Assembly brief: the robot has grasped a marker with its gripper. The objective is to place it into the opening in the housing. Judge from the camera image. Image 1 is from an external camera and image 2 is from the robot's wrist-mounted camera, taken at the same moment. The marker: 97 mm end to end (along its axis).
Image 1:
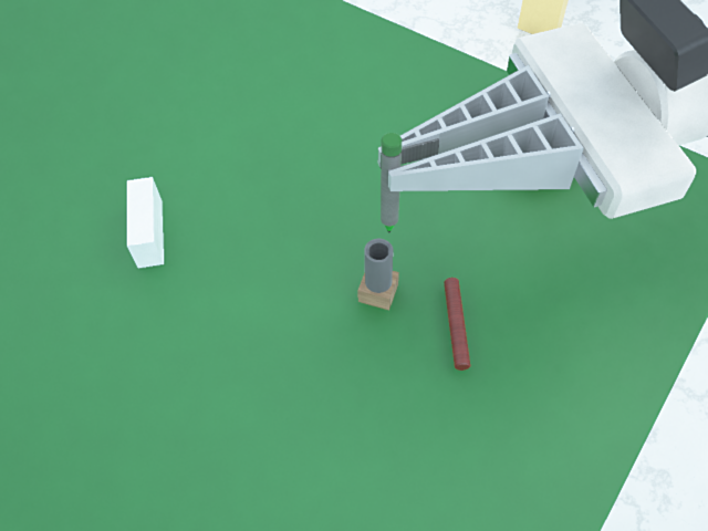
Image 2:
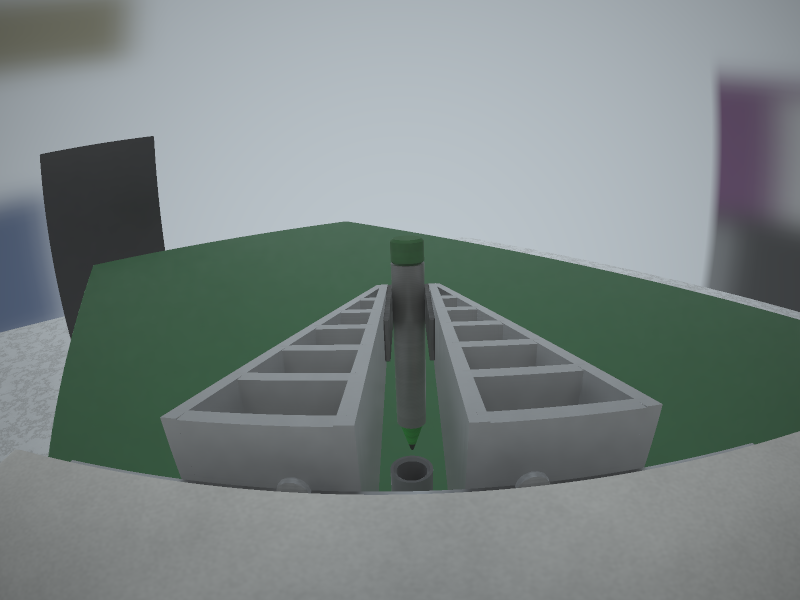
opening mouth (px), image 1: (378, 250)
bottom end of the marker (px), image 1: (389, 232)
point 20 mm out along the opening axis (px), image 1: (378, 234)
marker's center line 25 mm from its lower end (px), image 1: (389, 211)
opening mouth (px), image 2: (411, 468)
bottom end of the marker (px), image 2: (412, 449)
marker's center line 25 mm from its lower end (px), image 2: (411, 403)
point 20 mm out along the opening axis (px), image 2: (411, 437)
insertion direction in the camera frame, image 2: [0.03, 0.95, 0.31]
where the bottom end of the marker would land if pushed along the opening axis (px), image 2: (413, 478)
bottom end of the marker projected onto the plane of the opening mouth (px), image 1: (388, 246)
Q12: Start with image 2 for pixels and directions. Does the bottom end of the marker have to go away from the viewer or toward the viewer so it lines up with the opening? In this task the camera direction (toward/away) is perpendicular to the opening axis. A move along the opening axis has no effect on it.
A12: away
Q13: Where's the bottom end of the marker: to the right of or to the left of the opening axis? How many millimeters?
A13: 0 mm
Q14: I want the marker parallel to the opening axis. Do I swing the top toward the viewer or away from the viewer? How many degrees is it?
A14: 0°
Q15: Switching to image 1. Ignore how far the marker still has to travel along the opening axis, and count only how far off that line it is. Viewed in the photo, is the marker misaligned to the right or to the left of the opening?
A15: Right
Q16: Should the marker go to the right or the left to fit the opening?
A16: It should go to the left.
